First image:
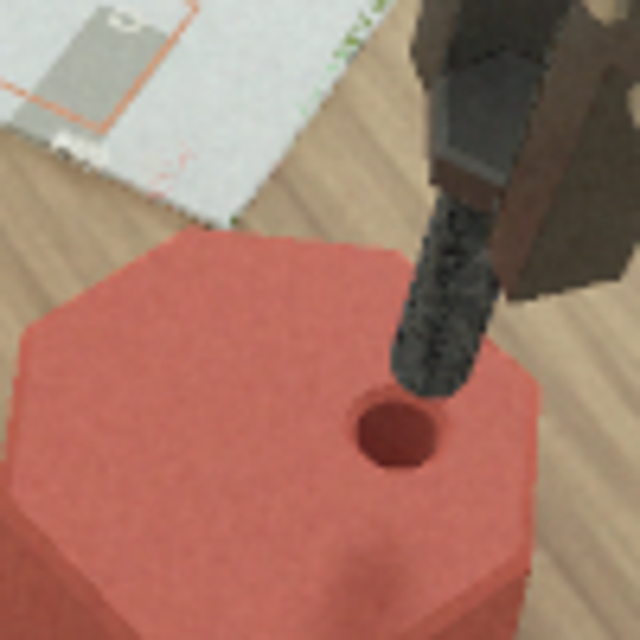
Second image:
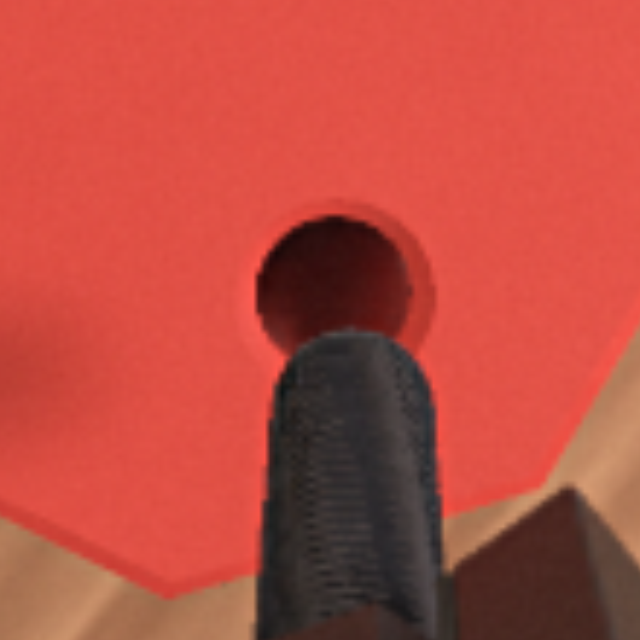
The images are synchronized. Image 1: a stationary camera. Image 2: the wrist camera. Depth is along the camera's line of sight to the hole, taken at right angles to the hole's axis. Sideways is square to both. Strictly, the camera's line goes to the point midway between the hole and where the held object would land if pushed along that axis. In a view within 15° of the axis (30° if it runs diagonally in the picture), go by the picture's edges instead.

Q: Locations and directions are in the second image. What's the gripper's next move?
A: Swing the gripped bolt's rear end 8 degrees right and 2 degrees towards the camera, pivoting on its tip. Move the gripped bolt 1.6 mm right and 2.1 mm towards the camera. Then slide it straight in.
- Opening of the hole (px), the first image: [397, 429]
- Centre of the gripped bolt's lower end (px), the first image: [429, 364]
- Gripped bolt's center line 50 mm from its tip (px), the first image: [503, 140]
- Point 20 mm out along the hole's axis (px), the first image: [415, 330]
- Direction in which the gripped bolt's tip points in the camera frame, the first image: [-0.05, 0.46, 0.89]
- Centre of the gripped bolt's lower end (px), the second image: [352, 402]
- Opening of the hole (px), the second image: [335, 299]
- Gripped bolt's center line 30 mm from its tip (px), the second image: [351, 612]
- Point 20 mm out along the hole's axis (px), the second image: [373, 381]
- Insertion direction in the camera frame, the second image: [-0.15, -0.40, 0.91]
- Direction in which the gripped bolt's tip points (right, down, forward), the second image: [-0.03, -0.48, 0.88]
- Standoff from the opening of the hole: 15.4 mm
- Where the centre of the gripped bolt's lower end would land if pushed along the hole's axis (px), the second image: [325, 338]
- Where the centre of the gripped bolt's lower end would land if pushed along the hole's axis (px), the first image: [416, 440]
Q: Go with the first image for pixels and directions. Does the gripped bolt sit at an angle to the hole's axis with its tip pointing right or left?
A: Left
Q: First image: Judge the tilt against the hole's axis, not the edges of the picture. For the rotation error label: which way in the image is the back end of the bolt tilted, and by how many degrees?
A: Right, 4°
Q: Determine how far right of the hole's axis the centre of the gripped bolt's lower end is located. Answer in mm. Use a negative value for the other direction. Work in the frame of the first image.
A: 2.4
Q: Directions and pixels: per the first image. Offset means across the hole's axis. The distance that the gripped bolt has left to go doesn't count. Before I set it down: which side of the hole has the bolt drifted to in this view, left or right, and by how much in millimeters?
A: Right, 2.4 millimeters
